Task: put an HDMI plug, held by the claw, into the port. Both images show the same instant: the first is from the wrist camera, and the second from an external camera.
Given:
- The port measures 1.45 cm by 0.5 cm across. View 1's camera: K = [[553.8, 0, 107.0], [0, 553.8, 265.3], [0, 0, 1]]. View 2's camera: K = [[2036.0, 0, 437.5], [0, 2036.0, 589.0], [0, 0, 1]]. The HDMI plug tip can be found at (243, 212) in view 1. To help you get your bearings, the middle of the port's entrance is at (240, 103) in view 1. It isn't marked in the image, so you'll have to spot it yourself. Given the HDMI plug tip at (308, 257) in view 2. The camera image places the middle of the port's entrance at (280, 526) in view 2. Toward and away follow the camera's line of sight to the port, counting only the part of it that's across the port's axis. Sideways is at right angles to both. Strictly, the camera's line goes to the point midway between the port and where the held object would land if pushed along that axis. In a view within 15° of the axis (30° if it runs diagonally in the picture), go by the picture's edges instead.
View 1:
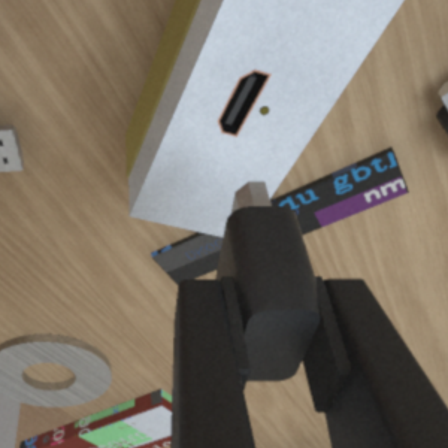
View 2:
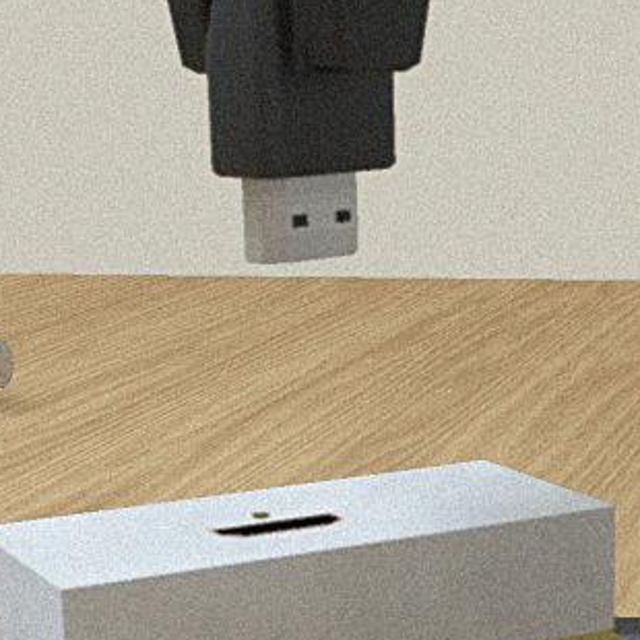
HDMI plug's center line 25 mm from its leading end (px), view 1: (270, 332)
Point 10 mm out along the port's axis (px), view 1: (248, 132)
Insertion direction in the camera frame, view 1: [0.01, -0.75, 0.67]
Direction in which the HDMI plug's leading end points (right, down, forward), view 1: [0.01, -0.75, 0.67]
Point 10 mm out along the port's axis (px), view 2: (276, 437)
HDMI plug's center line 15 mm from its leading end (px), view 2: (303, 114)
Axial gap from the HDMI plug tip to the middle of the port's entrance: 29.6 mm
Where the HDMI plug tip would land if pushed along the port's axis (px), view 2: (318, 526)
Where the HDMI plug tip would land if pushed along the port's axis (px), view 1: (222, 115)
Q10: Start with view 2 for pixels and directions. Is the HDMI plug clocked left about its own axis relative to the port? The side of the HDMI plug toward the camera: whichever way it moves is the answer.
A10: No
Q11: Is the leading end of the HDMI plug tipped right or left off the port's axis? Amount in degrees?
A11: 0°
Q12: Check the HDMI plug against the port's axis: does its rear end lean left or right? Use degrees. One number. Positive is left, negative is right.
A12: 0
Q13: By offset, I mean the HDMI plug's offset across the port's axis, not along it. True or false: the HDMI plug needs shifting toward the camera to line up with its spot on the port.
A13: False
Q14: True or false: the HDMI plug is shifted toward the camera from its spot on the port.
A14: True
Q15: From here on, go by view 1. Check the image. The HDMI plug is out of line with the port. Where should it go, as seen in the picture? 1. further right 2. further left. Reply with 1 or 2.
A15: 1
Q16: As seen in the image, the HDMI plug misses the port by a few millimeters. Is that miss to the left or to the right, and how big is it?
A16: To the left, 4.1 mm
